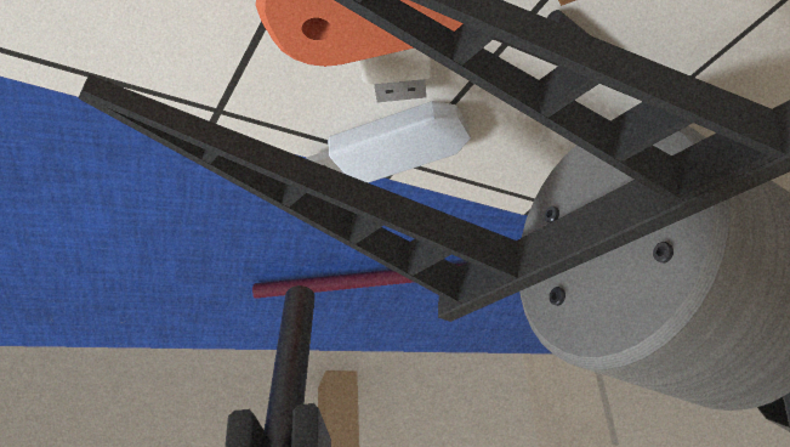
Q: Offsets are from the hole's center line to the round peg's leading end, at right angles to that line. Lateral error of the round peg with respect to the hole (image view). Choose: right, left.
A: Left

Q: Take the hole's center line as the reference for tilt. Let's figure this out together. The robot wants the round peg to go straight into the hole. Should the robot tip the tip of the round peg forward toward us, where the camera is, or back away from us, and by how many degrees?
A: Forward toward us, 21 degrees.

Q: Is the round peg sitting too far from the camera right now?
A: Yes

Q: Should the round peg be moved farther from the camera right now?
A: No

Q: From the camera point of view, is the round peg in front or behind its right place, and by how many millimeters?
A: Behind, 26 mm

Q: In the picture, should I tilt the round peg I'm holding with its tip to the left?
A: Yes

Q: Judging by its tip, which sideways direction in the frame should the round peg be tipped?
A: Left

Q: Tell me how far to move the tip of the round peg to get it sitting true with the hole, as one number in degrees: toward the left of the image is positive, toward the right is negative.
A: 4°
